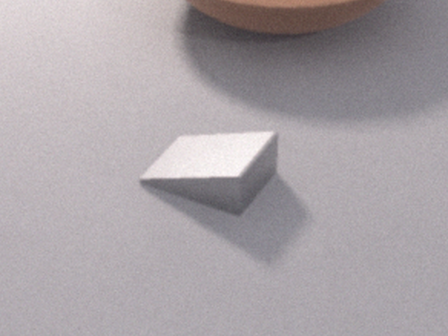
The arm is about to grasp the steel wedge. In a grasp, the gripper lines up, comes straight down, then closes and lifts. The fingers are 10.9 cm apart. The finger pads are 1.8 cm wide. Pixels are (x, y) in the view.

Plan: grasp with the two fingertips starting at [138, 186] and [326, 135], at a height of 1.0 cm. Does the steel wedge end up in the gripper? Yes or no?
No
